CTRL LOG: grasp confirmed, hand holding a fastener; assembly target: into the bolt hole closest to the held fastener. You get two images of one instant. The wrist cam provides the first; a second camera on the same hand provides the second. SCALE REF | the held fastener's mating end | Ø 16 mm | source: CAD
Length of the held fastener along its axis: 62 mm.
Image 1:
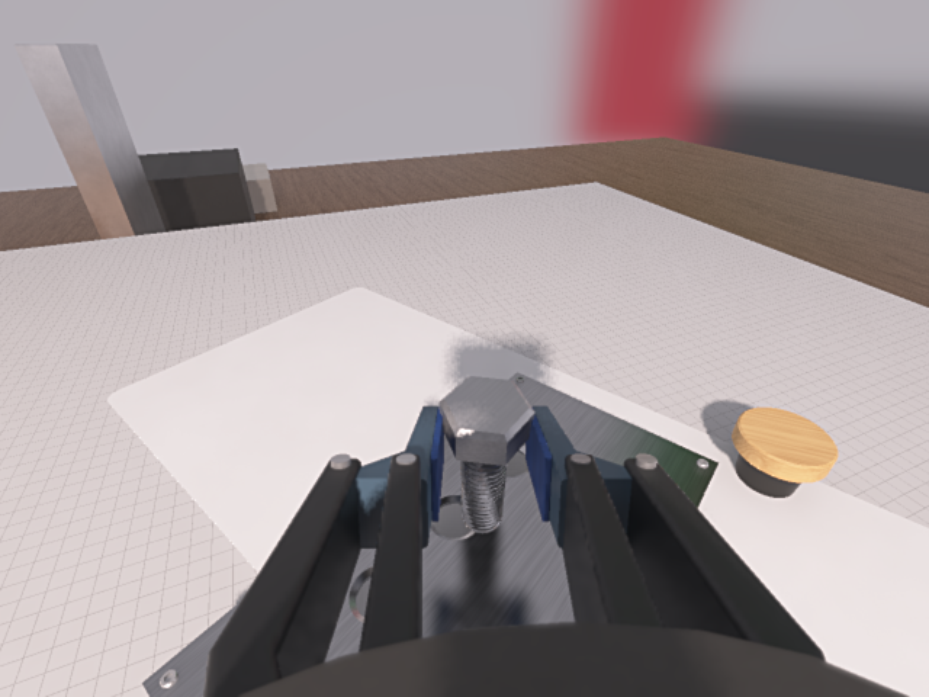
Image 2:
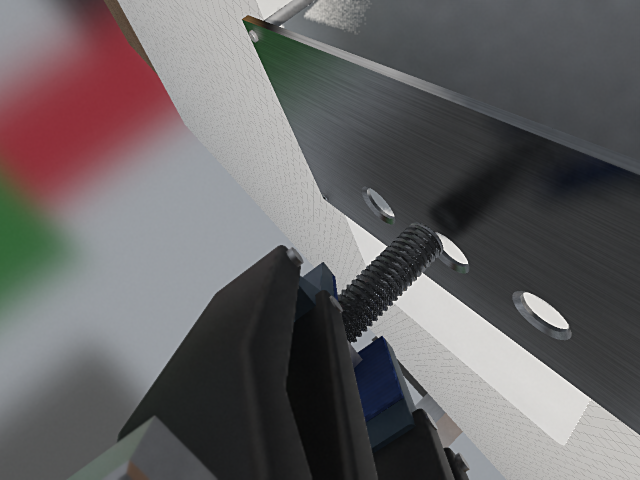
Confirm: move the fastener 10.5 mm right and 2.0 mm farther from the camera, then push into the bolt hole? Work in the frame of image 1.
Not yet. That move goes the wrong way. Swing the fastener's back end 6.5 degrees farther from the camera, pivoting on its tip. Move the fastener 10.5 mm left and 2.0 mm farther from the camera. Then slide it straight in.
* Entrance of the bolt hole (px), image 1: (454,516)
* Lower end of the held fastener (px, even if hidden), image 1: (481,514)
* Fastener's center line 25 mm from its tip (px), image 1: (483,476)
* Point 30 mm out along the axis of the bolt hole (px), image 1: (453,463)
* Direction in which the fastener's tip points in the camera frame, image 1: [0.00, 0.77, 0.64]
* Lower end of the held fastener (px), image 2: (426,238)
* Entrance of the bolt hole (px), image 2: (447,252)
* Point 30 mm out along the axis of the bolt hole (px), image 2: (390,305)
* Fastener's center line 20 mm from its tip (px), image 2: (390,274)
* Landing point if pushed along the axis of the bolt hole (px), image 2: (434,231)
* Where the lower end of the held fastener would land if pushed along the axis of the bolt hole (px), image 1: (481,521)
